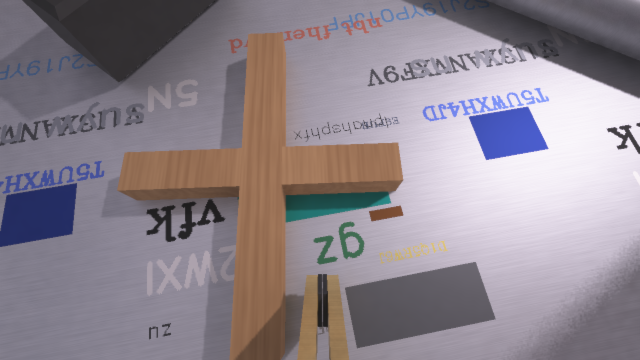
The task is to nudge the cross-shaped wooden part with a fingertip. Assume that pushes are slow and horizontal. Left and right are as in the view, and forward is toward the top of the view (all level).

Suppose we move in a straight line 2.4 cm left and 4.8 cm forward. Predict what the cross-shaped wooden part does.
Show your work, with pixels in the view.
The push goes from [322, 289] to [263, 165].
In the view, it goes mostly up.
The center of mass is at [264, 172].
The push's line passes through the center of mass.
Pushing up, through the center of mass, slides it with almost no turn.
Answer: It slides along with almost no turn.
